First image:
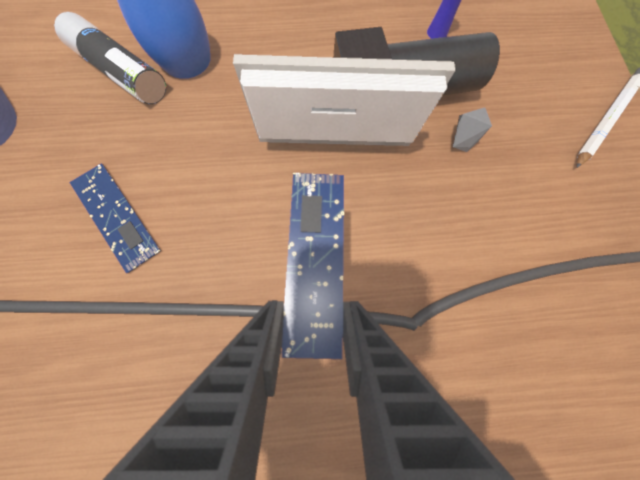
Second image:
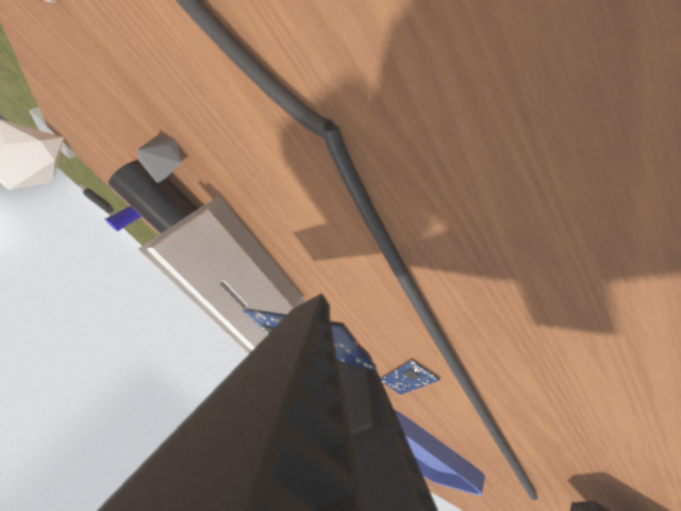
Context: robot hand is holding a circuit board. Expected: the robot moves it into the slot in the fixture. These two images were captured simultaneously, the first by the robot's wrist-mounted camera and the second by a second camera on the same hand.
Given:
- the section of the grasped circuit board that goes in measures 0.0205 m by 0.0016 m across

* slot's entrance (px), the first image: [333, 110]
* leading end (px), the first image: [318, 174]
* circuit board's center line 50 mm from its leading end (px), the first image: [314, 302]
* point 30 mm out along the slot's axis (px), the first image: [333, 166]
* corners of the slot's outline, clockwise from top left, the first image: [312, 108], [355, 109], [355, 113], [312, 112]
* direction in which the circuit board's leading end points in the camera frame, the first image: [0.03, -0.97, 0.24]
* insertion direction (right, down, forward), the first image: [0.01, -0.97, 0.24]
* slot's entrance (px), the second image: [233, 294]
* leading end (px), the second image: [257, 323]
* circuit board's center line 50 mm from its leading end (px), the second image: [321, 338]
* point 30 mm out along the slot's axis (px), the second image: [254, 295]
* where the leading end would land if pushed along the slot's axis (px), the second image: [227, 317]
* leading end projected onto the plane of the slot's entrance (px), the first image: [319, 90]
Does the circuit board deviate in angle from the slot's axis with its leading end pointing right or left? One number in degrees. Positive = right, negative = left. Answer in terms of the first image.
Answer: +1.1
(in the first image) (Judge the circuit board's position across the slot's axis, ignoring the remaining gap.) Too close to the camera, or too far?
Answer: Too close.
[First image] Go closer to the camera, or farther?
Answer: Farther.
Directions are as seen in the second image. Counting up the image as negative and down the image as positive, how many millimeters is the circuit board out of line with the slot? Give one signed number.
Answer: +14 mm
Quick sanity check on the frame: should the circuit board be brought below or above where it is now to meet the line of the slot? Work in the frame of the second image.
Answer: Above
